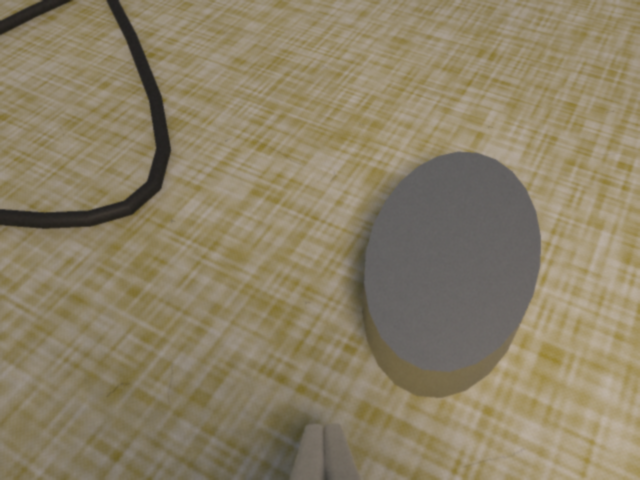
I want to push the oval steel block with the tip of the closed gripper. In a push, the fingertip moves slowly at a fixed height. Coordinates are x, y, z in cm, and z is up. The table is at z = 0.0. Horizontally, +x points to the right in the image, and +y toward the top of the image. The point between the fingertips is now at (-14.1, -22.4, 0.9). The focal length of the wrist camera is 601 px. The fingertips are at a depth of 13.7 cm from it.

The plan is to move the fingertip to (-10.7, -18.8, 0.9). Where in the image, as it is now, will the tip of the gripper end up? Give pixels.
(449, 330)

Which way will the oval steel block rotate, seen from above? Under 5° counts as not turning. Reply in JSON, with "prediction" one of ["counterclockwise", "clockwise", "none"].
{"prediction": "counterclockwise"}

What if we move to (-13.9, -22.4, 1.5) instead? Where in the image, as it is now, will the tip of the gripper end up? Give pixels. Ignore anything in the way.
(330, 457)

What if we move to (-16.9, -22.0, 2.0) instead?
(193, 430)

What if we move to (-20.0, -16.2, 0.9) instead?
(121, 257)
